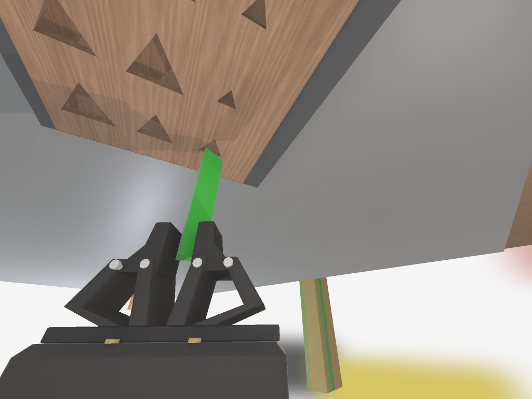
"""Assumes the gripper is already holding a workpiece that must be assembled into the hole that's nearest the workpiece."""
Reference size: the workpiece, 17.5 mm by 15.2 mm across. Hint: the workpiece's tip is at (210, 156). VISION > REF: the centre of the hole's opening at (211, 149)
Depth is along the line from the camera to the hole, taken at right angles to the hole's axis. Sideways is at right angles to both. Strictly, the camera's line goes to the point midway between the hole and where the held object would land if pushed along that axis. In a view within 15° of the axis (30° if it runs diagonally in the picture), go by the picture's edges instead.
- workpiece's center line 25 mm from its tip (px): (203, 183)
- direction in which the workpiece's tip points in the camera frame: [0.03, -0.86, 0.51]
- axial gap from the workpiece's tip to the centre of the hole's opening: 8.0 mm
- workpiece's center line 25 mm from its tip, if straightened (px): (204, 182)
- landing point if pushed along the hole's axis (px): (211, 149)
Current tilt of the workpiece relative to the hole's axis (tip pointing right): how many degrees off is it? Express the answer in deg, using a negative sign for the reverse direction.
0
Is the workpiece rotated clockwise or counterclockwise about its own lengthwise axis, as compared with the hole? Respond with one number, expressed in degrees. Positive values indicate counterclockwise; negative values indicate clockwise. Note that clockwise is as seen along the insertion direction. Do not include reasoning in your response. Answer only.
28
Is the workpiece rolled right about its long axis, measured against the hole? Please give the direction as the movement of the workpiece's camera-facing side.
no
